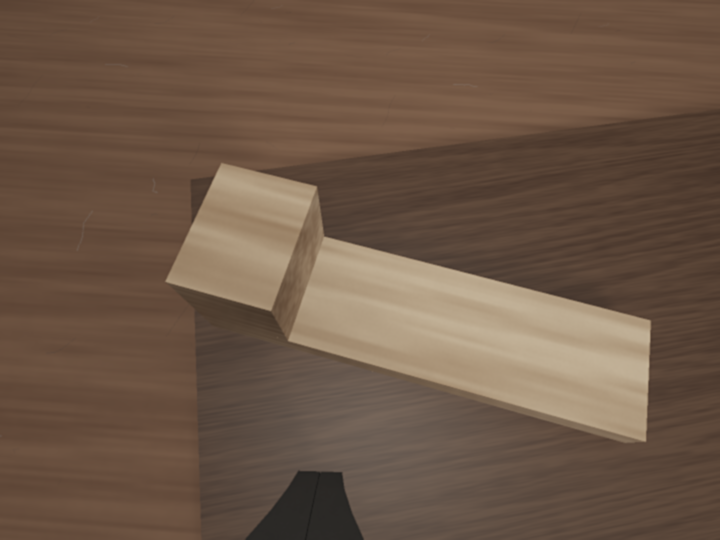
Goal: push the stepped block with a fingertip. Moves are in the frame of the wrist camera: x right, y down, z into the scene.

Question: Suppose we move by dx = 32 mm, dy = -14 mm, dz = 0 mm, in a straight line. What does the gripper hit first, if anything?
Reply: Nothing

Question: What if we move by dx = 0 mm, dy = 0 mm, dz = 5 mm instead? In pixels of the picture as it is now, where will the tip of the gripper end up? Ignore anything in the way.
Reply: [321, 476]
